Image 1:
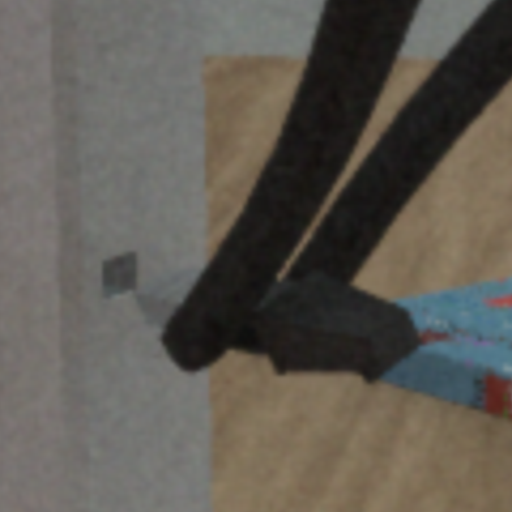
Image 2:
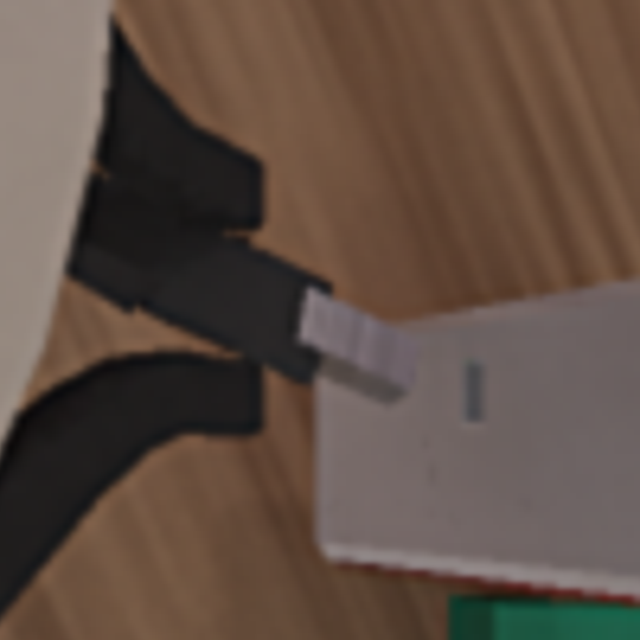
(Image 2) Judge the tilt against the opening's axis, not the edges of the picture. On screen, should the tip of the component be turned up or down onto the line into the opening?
up
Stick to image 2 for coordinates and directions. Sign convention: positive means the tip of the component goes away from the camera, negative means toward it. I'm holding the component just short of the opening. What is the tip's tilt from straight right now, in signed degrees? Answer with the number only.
4
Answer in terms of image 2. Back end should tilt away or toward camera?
away
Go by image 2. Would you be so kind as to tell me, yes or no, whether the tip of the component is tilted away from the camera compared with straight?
Yes
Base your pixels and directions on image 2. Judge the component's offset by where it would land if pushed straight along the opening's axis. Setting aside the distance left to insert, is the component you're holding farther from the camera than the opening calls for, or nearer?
Farther
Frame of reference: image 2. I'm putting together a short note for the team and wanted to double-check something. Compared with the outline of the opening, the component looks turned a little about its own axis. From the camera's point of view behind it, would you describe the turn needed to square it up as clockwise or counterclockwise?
Clockwise
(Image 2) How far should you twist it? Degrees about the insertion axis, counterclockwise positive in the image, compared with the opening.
-23
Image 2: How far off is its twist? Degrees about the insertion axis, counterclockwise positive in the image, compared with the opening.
+23
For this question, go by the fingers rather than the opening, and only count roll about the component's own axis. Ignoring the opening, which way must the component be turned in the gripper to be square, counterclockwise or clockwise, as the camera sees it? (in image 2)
It must be turned clockwise in the gripper.
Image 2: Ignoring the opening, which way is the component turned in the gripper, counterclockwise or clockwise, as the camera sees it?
It's turned counterclockwise in the gripper.
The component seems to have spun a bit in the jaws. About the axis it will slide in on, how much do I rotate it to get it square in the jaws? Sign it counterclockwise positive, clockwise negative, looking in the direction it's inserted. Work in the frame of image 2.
-22°
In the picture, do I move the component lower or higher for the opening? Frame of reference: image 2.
Move it lower in the picture.
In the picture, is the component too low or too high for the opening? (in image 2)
It's too high in the picture.
